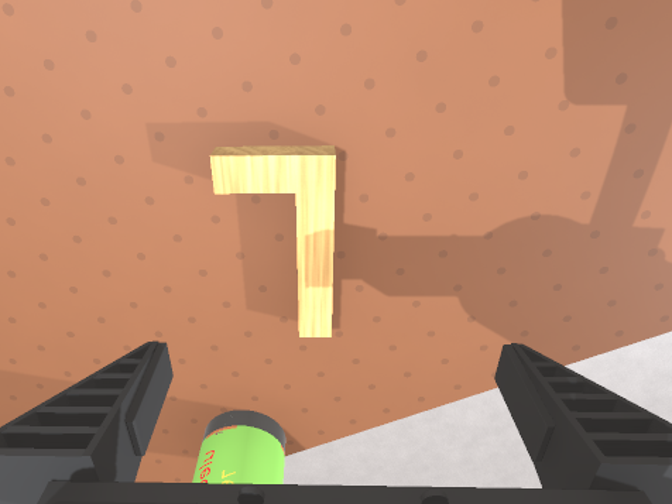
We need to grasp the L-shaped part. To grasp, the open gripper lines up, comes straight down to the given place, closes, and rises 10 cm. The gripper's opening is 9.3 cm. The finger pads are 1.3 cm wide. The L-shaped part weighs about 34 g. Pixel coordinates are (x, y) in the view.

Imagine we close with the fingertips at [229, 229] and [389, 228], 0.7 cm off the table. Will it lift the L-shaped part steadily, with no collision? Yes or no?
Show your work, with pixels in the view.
Way in: clear.
The fingers overlap it by 0.9 cm from their tips.
Width at the pads: 2.0 cm
Once gripped, the pads press on it head-on.
Weight: about 34 g
Center of mass: [300, 229], 0.8 cm horizontally from the middle of where it's gripped
The pads can hold that.
Answer: Yes
